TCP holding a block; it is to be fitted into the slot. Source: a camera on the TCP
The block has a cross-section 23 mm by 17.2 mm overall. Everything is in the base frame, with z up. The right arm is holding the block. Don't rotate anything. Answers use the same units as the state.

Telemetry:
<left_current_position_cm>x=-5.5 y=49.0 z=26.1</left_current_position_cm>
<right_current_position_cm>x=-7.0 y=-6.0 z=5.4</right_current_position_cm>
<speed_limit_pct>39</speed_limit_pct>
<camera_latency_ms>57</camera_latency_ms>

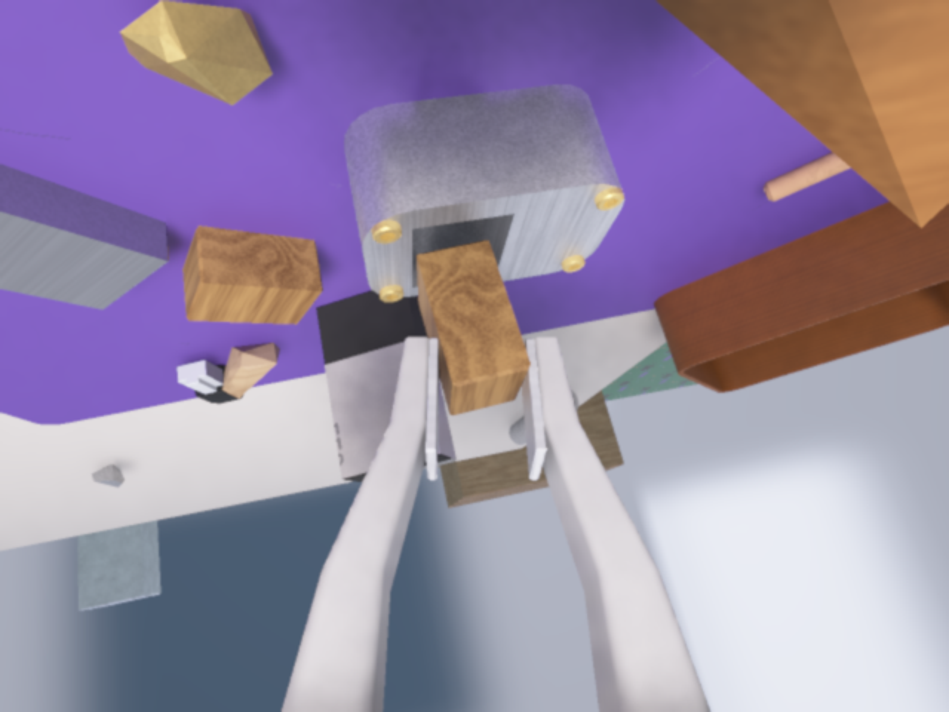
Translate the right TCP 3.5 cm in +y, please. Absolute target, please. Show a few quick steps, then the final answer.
Now at x=-7.0 y=-6.0 z=5.4
Move by x=0.0 y=3.5 z=0.0
x: -7.0 + 0.0 = -7.0
y: -6.0 + 3.5 = -2.5
z: 5.4 + 0.0 = 5.4
Final answer: x=-7.0 y=-2.5 z=5.4

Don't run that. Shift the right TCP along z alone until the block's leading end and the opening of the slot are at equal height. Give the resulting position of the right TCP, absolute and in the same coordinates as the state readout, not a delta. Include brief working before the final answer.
Now at x=-7.0 y=-6.0 z=5.4
Move by x=0.0 y=0.0 z=-0.2
x: -7.0 + 0.0 = -7.0
y: -6.0 + 0.0 = -6.0
z: 5.4 - 0.2 = 5.2
Final answer: x=-7.0 y=-6.0 z=5.2
